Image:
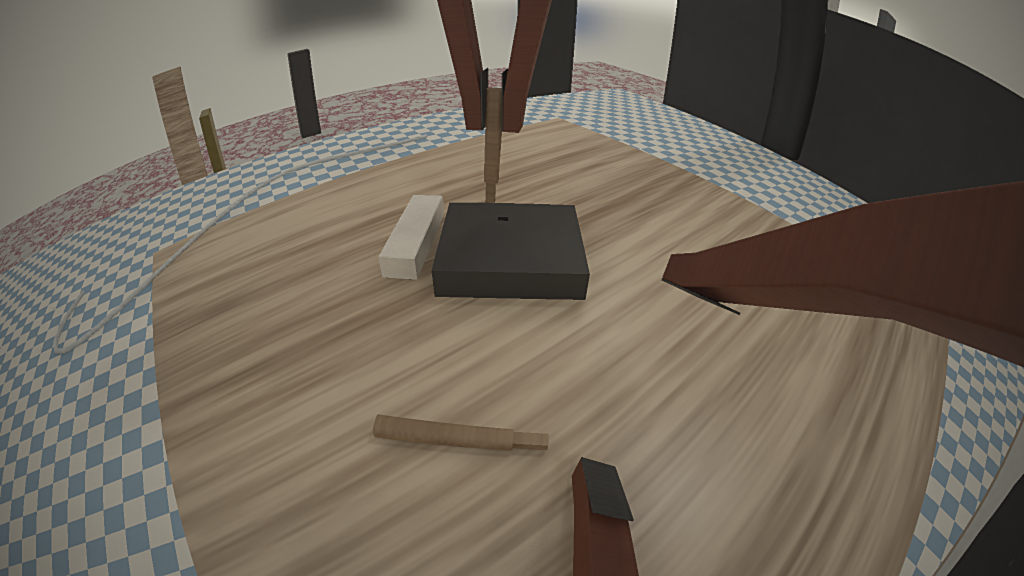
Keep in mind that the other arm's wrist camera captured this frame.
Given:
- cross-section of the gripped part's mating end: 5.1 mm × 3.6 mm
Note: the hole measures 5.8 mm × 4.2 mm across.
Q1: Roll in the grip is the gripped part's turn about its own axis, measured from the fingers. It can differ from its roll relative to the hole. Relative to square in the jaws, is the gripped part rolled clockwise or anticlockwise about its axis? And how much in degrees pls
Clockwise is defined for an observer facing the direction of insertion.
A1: Can't tell exactly from this view: somewhere between 8° clockwise and 44° anticlockwise. A closer look or another angle would help.
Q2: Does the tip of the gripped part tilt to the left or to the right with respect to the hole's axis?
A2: Left
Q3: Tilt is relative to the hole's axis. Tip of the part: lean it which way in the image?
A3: Right
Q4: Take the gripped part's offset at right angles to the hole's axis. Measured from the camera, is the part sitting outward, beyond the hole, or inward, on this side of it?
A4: Outward
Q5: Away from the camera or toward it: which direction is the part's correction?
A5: Toward the camera.
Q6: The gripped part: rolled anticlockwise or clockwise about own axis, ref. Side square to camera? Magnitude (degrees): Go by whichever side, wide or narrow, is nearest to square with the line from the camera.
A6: Unclear from this view: somewhere between 50° clockwise and 2° anticlockwise. A closer look or another angle would help.
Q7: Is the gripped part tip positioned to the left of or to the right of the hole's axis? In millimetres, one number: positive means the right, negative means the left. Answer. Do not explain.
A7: -7.4
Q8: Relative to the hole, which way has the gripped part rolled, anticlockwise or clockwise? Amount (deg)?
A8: Hard to tell from this view: probably between 30° clockwise and 22° anticlockwise. I'd look again from closer, or from another side.
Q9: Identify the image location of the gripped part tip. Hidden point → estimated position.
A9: (490,201)
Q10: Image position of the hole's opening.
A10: (503,218)
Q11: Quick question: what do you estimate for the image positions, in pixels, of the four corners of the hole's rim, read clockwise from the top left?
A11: (498,216), (508,216), (508,220), (497,220)
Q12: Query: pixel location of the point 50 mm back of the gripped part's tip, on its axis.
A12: (494,117)
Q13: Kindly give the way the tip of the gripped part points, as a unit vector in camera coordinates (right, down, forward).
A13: [-0.07, 0.77, 0.64]
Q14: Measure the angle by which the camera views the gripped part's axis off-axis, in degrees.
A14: 62°
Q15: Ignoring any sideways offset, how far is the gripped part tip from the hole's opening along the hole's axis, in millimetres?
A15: 10.2 mm
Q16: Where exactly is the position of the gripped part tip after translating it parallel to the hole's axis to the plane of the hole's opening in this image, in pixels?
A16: (490,216)
